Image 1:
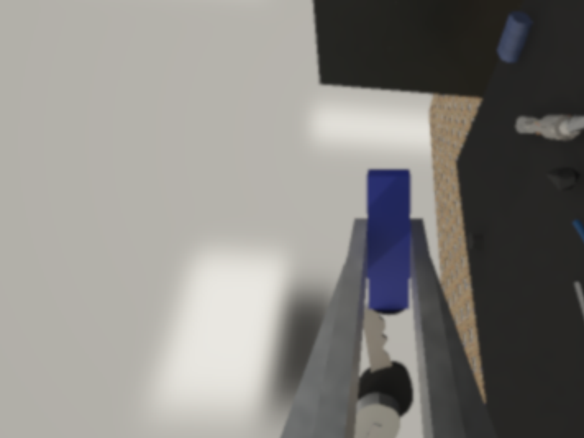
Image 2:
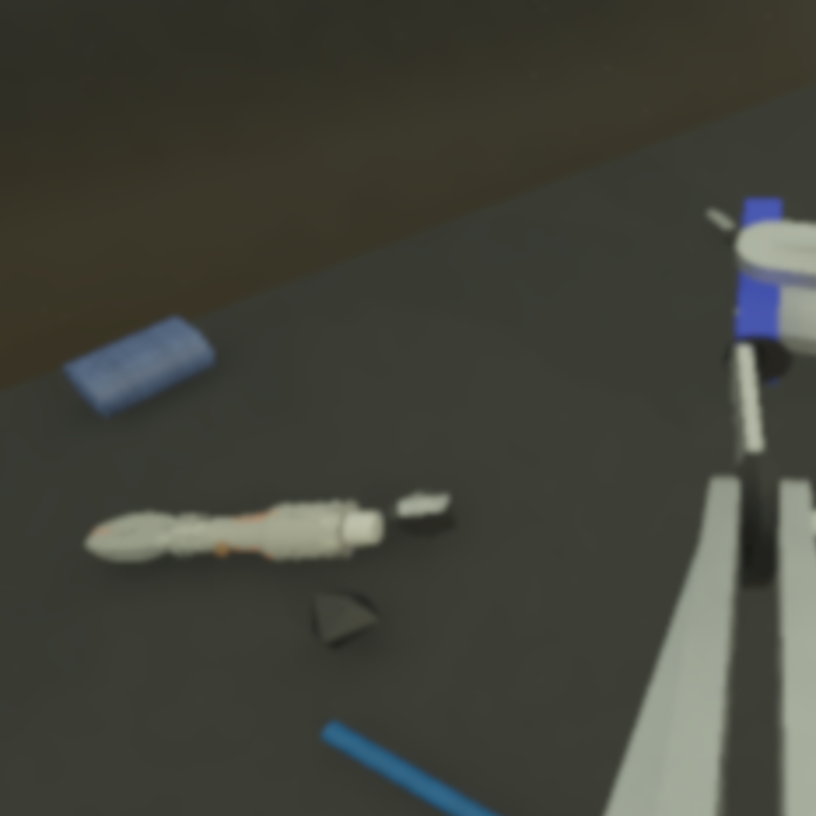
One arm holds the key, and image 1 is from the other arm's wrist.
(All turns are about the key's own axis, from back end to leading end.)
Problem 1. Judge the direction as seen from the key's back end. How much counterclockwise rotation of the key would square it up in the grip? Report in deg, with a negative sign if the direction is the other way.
13
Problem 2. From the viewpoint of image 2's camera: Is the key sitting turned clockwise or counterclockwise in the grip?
Clockwise
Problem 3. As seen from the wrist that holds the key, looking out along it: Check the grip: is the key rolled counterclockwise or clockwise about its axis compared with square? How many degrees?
Clockwise, 13°
